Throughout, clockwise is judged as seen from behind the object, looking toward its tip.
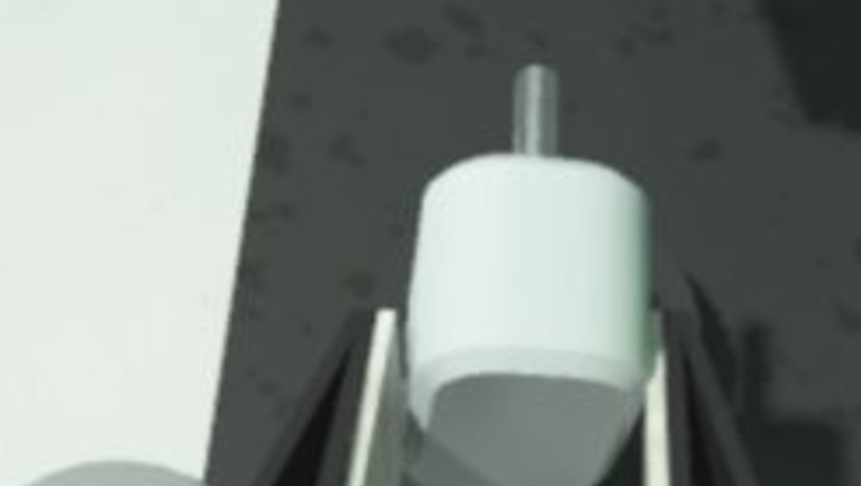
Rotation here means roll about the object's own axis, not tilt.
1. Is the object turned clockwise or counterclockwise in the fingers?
clockwise
